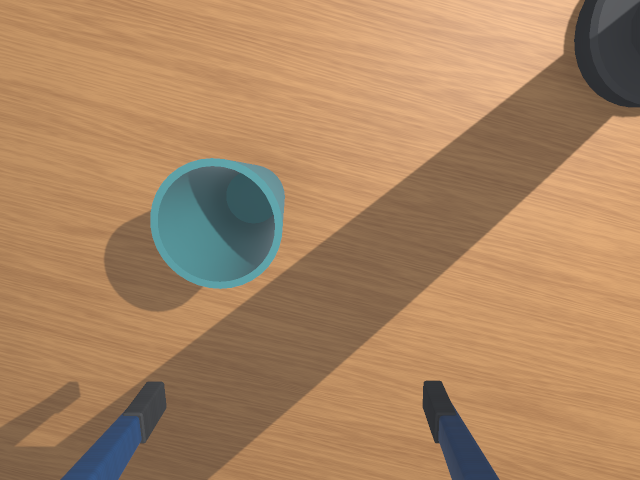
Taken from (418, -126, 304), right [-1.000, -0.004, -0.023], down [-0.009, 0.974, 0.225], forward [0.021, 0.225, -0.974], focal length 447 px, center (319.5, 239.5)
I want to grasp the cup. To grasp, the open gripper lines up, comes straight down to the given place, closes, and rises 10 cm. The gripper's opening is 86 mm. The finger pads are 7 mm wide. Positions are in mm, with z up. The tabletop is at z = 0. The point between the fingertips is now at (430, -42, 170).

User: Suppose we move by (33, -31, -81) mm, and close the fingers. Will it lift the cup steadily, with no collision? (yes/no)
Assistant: yes

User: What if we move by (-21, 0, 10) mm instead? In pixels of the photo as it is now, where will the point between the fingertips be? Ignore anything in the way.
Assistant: (357, 414)

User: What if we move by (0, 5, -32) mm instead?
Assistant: (299, 361)
